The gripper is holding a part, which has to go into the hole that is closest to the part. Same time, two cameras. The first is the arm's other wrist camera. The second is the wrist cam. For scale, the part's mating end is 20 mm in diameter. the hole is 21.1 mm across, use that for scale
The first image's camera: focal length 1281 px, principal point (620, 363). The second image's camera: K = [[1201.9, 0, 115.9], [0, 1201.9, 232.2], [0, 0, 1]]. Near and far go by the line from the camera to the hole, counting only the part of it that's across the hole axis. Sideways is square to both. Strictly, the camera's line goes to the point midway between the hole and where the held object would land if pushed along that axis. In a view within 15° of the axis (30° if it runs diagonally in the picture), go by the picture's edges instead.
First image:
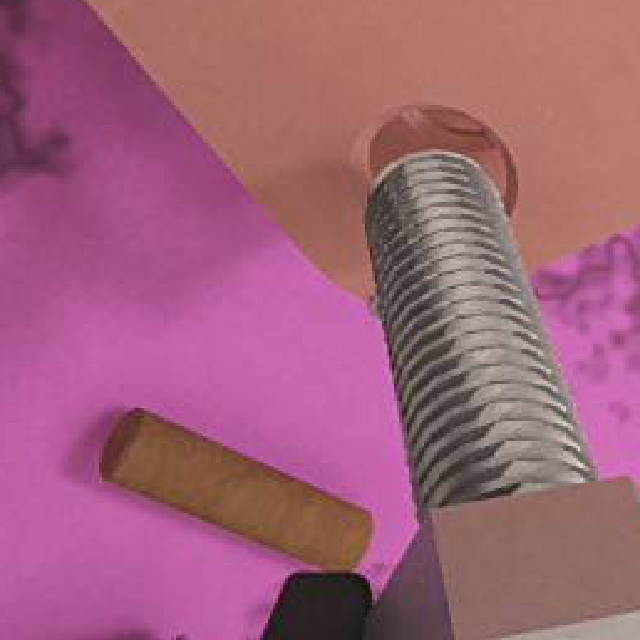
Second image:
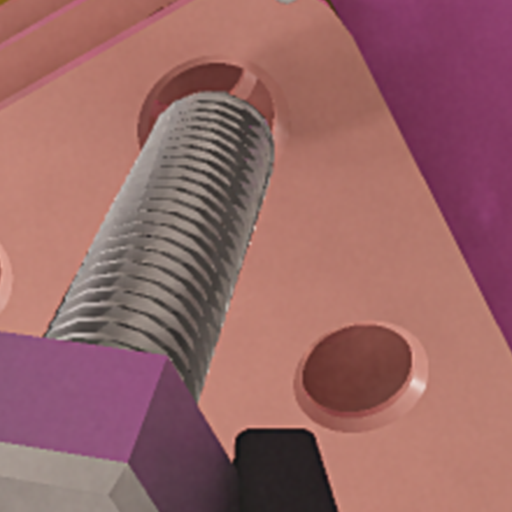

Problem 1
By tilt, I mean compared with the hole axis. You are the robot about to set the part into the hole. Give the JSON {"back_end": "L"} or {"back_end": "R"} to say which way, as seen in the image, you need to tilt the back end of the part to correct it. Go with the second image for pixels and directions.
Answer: {"back_end": "R"}

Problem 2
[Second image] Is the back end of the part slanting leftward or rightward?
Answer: It slants leftward.

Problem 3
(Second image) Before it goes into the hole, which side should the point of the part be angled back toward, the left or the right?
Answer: It should be angled back toward the left.

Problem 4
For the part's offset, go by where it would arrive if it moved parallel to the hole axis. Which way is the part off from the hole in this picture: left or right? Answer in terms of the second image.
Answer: left
